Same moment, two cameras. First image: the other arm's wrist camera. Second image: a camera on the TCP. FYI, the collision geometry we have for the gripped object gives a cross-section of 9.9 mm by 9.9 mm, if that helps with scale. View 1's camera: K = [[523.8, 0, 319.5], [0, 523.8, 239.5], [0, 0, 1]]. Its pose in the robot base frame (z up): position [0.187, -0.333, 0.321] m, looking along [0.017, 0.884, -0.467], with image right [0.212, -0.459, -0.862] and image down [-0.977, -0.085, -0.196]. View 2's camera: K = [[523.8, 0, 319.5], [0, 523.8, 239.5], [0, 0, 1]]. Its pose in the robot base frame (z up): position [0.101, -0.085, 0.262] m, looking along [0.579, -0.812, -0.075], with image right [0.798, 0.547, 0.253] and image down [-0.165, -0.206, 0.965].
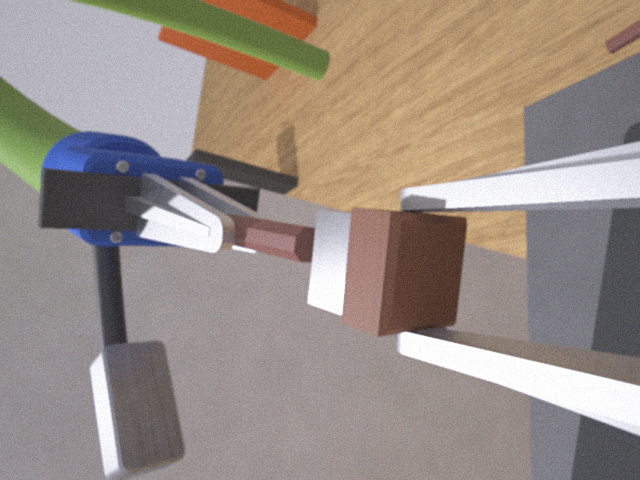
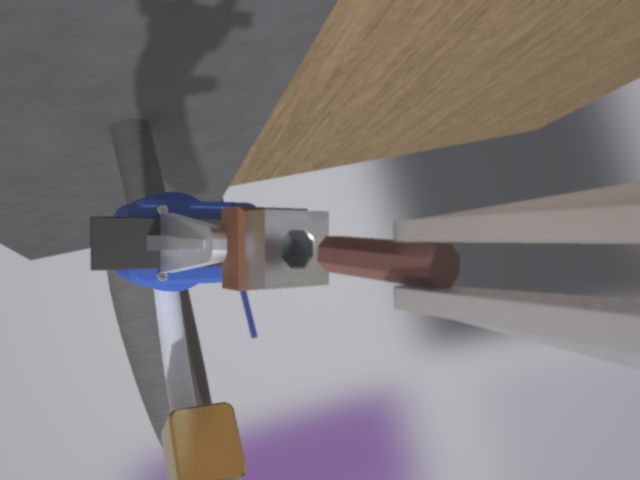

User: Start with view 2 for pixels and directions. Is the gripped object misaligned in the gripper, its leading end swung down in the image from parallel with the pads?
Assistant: no
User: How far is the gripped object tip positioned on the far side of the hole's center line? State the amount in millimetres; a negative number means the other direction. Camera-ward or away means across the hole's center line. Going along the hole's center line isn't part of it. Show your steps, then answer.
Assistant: View 2: leading end at (331, 253), hole at (298, 248)
View 1: leading end at (308, 244), hole at (347, 256)
Let g be the gap along the axis, d the offset away from view 2's camera, and s the offset downward in view 2
s ≈ 1.1 mm
In view 2 it looks 9.3 mm out along the axis: 0.55 g + 0.83 d - 0.01 s = 9.3
In view 1 it looks -0.8 mm across the axis (down is positive): -0.98 d + 0.21 s = -0.8
Solving: g = 15.3 mm, d = 1.1 mm
Final answer: 1.1
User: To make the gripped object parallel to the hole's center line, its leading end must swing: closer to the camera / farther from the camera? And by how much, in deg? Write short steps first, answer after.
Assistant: If it were straight, the gripped object would be seen about 37° from end-on
It's seen about 38° from end-on
Its tail end leans 38 - 37 = 1° farther from the camera, so its leading end points closer to the camera
Final answer: farther, 1°
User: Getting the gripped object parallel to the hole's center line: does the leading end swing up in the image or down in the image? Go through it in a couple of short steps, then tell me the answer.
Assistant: Leading end at (331, 253)
30 mm back along its center line: (409, 262)
If it were straight, that would be at (409, 256)
The difference has a component of 6.0 px down in the image
At about 4.31 px/mm, that's 6.0 / 4.31 = 1.4 mm
Its tail end leans asin(1.4 / 30) = 3° that way, so its leading end points up in the image
Final answer: down
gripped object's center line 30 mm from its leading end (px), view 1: (247, 232)
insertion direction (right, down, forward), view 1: [0.63, 0.12, -0.77]
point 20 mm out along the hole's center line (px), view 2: (339, 249)
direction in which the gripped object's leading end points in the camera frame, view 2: [-0.59, -0.05, 0.81]
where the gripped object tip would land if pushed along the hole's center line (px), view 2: (300, 252)
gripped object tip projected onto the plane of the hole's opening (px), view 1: (344, 252)
